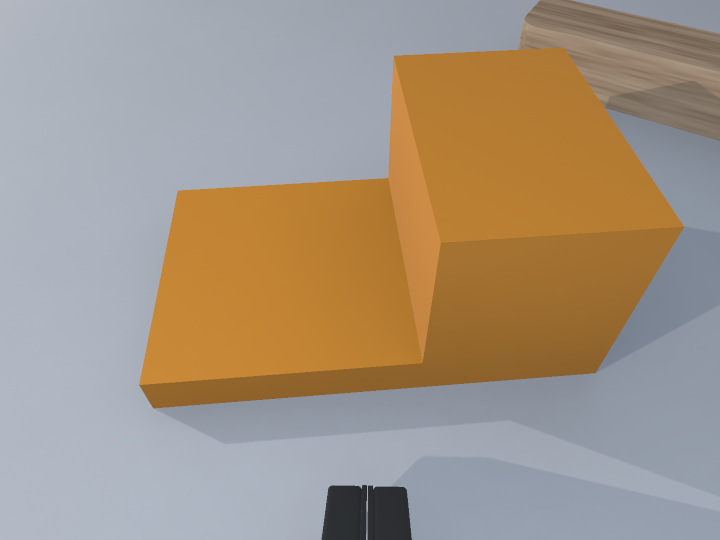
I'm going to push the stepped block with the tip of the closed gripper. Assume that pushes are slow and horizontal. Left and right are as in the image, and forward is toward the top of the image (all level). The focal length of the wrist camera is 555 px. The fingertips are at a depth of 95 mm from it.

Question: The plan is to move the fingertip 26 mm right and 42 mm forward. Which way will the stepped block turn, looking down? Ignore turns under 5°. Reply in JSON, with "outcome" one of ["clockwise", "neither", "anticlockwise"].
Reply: {"outcome": "anticlockwise"}
